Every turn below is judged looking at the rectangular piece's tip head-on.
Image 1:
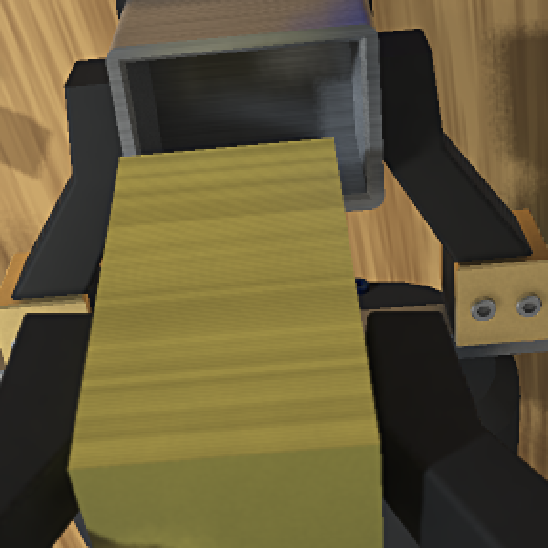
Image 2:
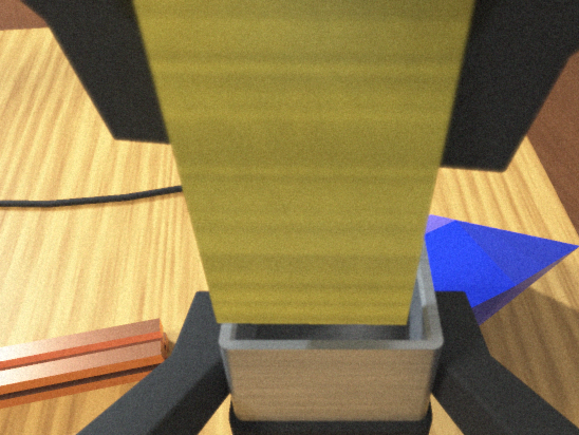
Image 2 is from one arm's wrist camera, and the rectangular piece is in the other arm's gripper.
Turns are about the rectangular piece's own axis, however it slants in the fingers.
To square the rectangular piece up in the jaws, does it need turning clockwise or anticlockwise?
anticlockwise
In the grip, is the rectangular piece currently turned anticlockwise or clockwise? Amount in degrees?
clockwise, 6 deg
